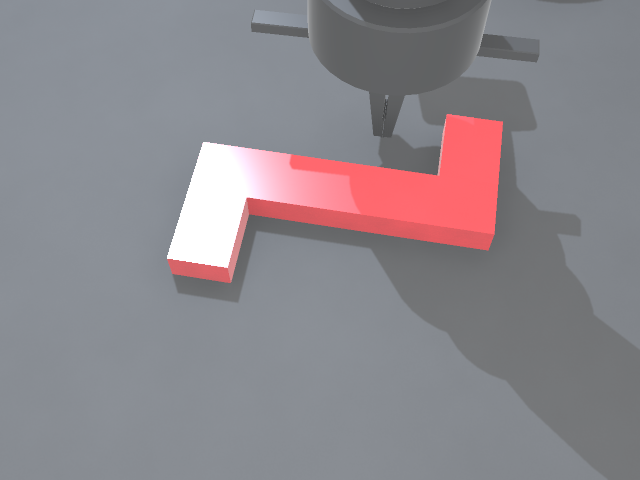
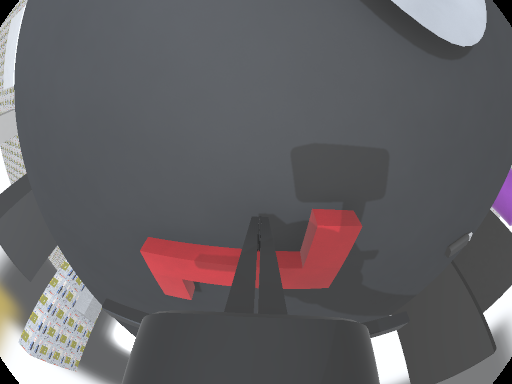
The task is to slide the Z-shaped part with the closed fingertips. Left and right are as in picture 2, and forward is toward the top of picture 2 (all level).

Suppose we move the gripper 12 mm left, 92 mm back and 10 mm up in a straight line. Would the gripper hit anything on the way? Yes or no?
Yes
